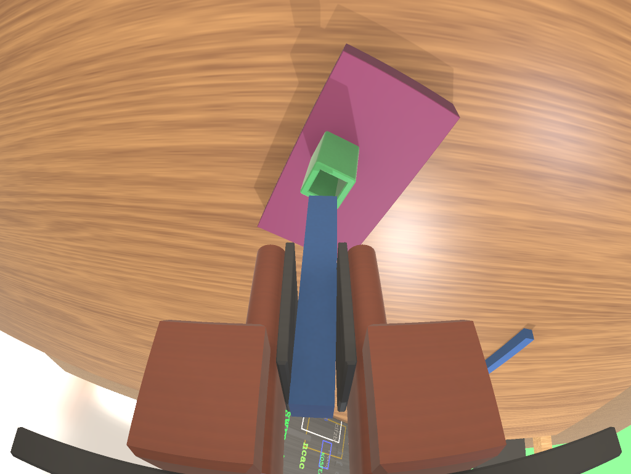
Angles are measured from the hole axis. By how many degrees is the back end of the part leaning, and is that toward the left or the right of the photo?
6°, toward the right.
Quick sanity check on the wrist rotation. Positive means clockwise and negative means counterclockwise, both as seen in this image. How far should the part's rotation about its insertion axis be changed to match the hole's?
24°
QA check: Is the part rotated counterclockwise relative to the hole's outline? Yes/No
Yes
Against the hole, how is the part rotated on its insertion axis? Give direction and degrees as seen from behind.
Anticlockwise 24°
